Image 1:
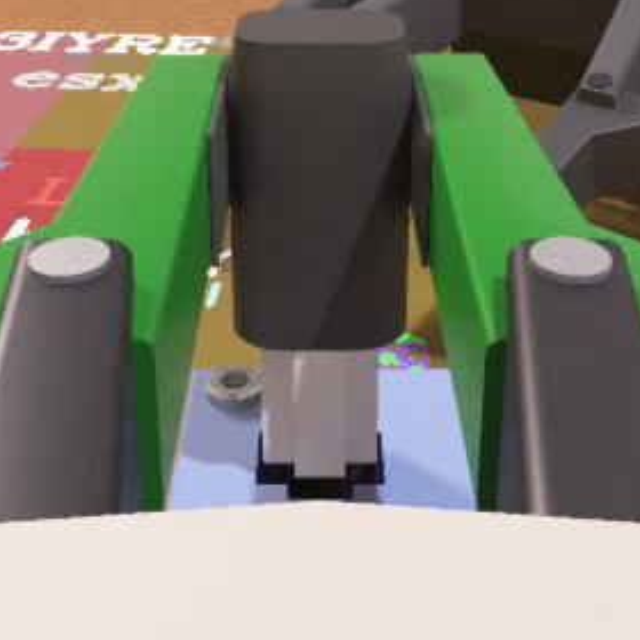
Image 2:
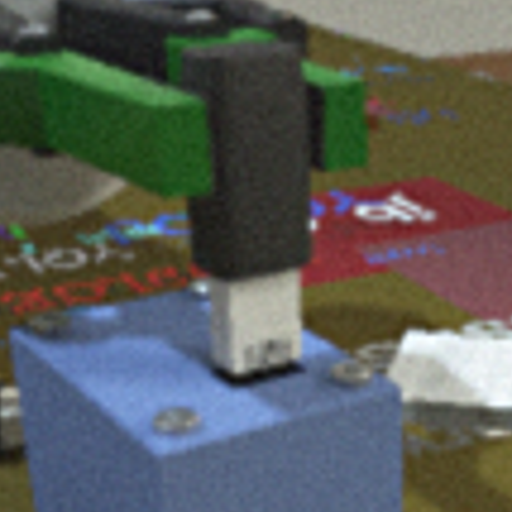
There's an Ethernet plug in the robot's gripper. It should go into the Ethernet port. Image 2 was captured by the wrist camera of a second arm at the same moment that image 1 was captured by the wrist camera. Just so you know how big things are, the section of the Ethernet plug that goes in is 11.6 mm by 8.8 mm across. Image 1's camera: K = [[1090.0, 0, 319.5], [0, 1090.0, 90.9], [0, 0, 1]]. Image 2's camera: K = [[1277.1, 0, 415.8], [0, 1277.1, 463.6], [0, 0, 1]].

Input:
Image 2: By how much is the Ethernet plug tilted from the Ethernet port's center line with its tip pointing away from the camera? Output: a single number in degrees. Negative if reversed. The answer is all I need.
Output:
+0.2
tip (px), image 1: (319, 443)
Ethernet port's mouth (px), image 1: (320, 457)
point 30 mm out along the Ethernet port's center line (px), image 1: (320, 201)
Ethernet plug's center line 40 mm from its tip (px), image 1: (320, 83)
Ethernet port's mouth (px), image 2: (258, 371)
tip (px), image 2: (257, 359)
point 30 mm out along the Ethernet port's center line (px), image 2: (248, 177)
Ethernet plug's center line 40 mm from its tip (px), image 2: (243, 90)
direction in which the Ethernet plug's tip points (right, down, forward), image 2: [-0.01, 0.89, 0.46]
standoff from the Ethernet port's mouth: 2.0 mm
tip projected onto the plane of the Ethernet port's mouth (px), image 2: (258, 371)
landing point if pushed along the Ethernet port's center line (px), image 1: (319, 459)

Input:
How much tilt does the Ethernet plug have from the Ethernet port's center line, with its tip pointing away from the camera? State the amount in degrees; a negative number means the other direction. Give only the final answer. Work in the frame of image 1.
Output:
-0.2
